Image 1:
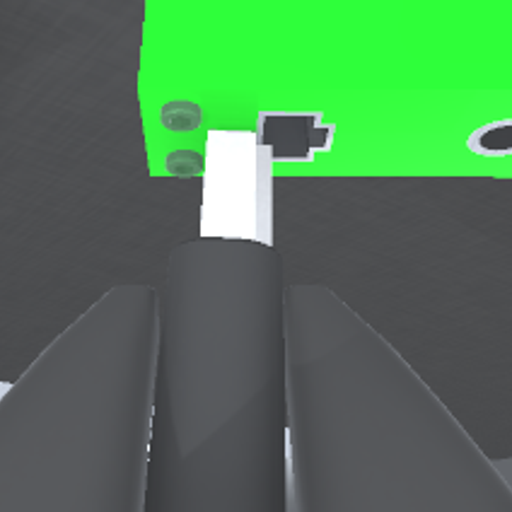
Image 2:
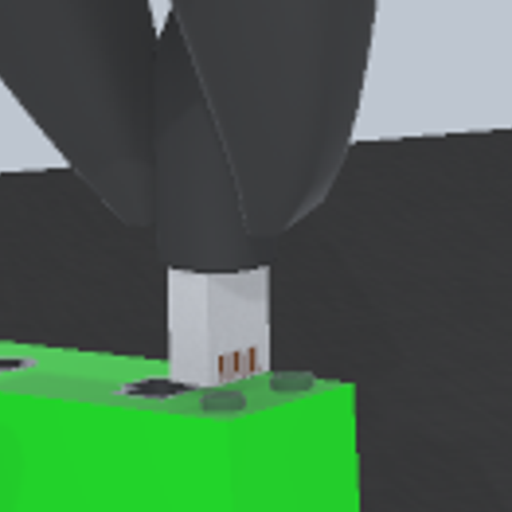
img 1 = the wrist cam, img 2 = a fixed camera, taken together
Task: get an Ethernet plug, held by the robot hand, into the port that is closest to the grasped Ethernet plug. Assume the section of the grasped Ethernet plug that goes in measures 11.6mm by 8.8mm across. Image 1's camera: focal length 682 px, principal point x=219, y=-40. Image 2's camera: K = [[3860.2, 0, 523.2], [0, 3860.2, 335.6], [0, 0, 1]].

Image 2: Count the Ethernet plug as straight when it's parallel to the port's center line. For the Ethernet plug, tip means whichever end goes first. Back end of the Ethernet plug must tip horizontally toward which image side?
Left
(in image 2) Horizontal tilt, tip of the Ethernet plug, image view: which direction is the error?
Left
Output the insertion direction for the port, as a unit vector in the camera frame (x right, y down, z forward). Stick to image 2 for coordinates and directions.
[0.04, 0.98, 0.20]
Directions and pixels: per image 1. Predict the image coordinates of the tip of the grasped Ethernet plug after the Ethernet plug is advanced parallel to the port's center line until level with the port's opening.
x=231, y=139
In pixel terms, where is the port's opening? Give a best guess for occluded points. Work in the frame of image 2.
x=172, y=386
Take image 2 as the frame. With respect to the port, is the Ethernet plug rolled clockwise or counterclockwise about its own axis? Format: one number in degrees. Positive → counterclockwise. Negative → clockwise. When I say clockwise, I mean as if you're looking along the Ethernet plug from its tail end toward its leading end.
0
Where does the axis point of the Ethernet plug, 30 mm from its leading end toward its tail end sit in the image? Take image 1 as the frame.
x=220, y=395
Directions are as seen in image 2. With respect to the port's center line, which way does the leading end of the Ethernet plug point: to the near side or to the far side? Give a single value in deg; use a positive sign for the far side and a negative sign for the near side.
2
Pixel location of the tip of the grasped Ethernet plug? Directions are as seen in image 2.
x=219, y=377
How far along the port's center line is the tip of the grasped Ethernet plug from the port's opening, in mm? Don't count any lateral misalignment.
1.9 mm
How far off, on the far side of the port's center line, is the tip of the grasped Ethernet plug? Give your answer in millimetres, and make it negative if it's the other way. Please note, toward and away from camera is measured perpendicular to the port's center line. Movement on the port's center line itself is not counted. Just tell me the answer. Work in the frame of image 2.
-5.1
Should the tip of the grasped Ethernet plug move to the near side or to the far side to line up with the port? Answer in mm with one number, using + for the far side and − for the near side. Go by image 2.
5.1
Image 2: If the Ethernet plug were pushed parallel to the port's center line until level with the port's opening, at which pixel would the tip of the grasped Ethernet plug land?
x=220, y=391
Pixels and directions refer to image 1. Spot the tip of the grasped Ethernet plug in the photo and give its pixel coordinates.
x=231, y=150
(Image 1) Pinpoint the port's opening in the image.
x=286, y=137
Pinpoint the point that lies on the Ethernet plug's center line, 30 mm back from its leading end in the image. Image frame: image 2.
x=216, y=145
